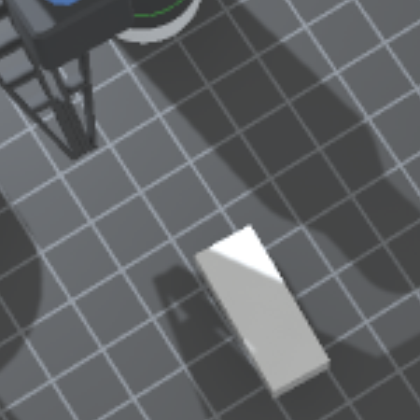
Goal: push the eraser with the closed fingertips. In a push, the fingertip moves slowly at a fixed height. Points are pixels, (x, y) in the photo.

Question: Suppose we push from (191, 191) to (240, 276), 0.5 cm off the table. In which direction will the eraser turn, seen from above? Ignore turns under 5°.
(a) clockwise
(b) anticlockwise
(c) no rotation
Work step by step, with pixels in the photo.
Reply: In the photo, it goes mostly down.
The center of mass is at (261, 311).
The push's line passes through the center of mass.
Pushing down, through the center of mass, slides it with almost no turn.
Answer: c
